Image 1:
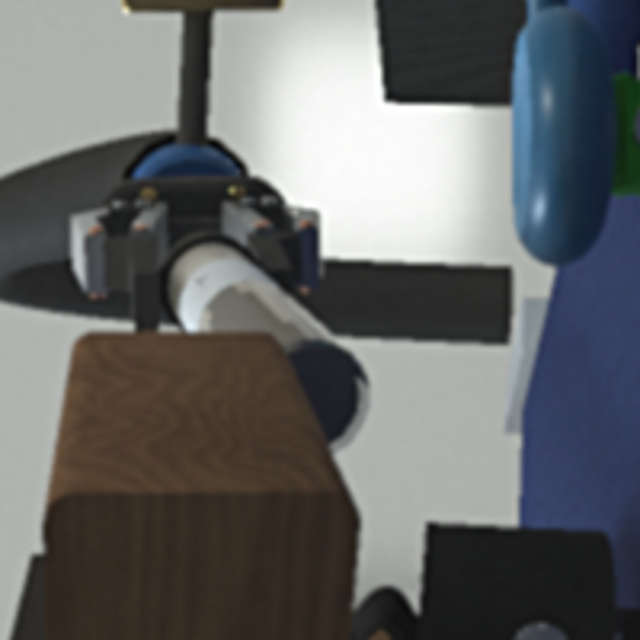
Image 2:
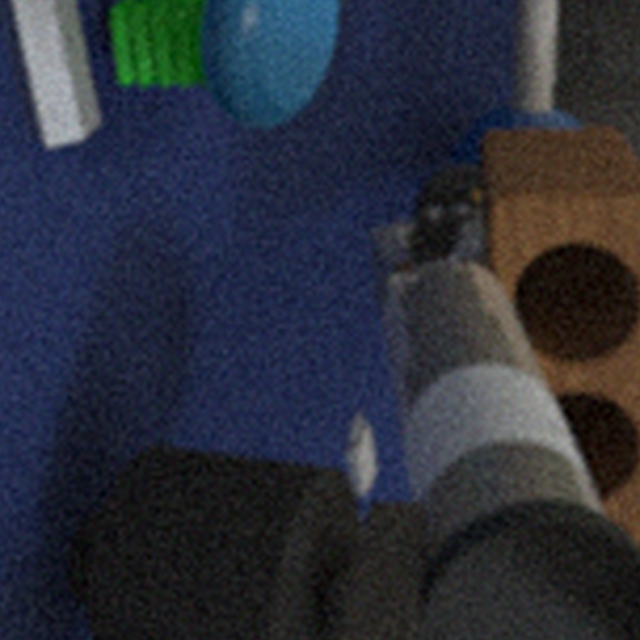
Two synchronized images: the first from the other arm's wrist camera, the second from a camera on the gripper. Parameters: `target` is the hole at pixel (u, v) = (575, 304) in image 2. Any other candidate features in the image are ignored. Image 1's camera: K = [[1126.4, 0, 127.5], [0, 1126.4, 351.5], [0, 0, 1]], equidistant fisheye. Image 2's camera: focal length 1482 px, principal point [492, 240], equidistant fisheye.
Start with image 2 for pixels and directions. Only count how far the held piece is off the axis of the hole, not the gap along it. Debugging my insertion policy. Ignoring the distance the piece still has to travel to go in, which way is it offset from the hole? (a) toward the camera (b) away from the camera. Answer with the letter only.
a
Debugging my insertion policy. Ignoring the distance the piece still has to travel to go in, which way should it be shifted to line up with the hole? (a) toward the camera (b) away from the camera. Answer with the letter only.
b
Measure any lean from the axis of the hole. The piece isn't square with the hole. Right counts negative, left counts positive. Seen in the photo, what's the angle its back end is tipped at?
-6°
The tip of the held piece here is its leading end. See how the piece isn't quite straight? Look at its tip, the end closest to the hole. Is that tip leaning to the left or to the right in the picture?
Left
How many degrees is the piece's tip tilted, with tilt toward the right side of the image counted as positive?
-6°
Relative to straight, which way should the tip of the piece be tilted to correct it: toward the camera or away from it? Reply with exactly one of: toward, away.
away
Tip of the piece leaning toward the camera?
Yes
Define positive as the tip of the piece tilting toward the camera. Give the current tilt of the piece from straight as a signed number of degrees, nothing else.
2
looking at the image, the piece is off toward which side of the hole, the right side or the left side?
the left side
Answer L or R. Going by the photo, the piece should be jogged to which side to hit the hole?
R
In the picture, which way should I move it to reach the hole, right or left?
right
